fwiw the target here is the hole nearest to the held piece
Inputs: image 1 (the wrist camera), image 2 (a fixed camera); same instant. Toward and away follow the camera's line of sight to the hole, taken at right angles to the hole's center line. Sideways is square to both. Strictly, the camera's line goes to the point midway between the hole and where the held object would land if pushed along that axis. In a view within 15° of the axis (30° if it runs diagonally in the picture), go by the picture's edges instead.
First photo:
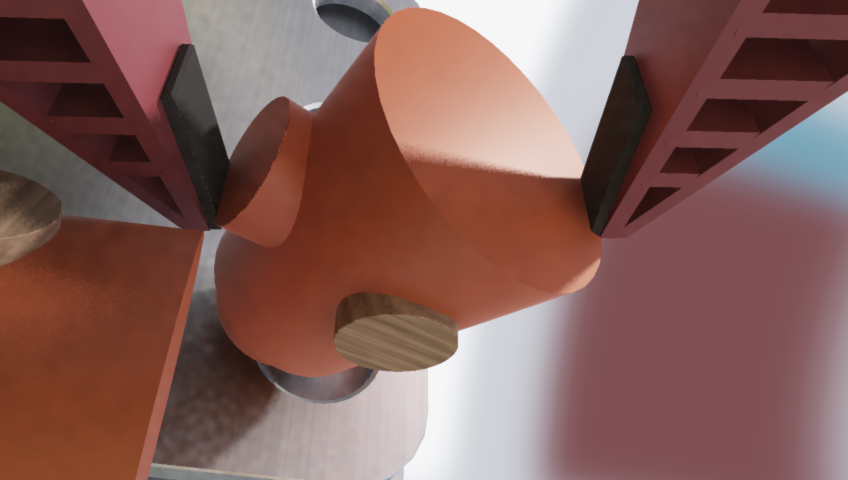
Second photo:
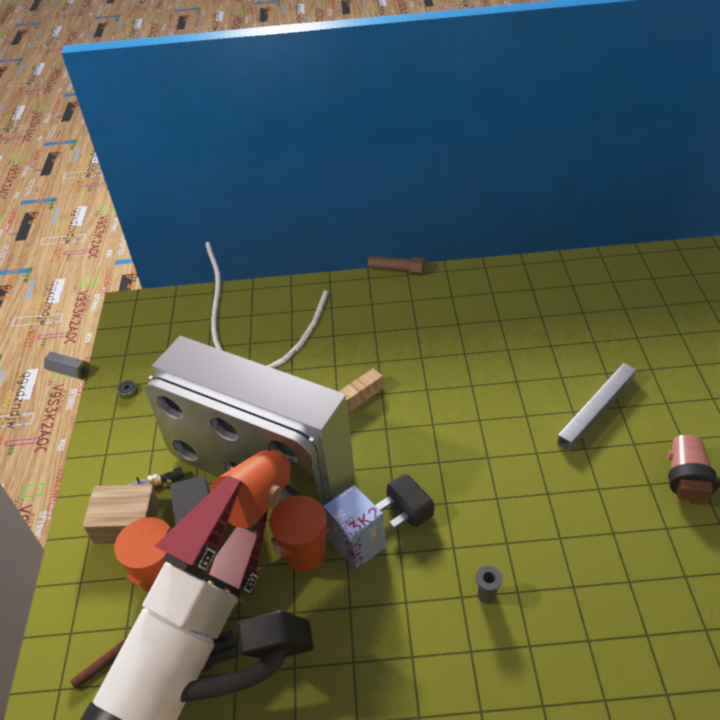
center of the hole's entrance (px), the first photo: [320, 338]
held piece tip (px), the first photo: [272, 307]
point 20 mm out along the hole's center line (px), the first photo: [346, 292]
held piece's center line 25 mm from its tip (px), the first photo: [344, 256]
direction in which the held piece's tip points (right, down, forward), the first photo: [-0.67, 0.44, 0.60]
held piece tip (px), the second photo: [278, 463]
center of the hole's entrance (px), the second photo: [282, 452]
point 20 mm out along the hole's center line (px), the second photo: [269, 469]
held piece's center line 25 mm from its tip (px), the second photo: [262, 477]
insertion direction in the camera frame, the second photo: [0.47, -0.66, 0.59]
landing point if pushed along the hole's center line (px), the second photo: [281, 459]
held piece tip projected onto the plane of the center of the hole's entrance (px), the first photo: [268, 317]

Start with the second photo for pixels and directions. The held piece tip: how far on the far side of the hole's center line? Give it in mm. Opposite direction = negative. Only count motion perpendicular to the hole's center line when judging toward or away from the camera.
11

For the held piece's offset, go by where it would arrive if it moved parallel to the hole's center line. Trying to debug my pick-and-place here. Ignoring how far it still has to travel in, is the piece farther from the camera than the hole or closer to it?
Farther

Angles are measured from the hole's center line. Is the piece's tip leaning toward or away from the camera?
It's leaning away from the camera.

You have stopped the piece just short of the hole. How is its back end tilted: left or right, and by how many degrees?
Left, 9°

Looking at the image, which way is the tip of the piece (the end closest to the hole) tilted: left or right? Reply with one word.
right
